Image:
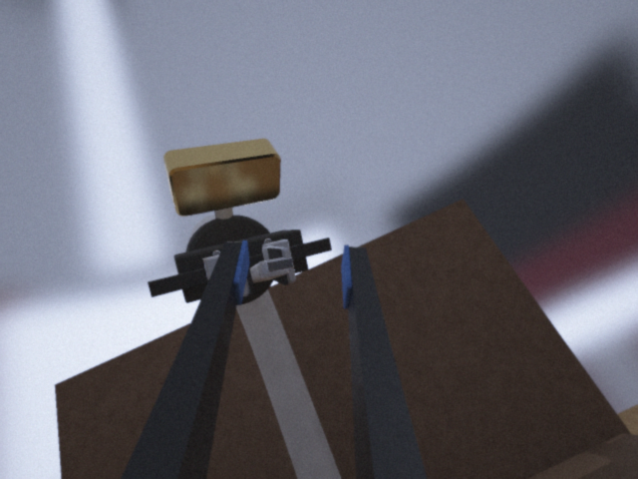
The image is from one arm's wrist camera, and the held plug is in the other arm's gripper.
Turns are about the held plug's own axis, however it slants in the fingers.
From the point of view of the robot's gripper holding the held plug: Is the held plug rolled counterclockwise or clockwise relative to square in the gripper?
counterclockwise
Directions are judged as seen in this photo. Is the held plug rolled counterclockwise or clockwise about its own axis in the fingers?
clockwise
